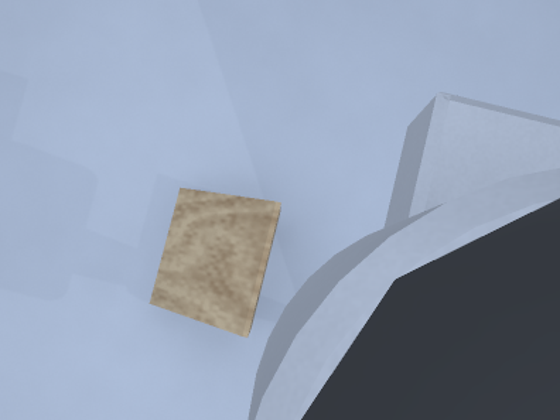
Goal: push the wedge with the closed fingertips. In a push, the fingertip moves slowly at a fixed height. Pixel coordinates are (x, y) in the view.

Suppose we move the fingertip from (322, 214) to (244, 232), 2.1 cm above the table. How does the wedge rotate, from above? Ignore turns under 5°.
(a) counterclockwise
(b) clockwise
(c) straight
a

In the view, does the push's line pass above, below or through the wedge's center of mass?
Above it

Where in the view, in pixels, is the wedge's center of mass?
(227, 260)
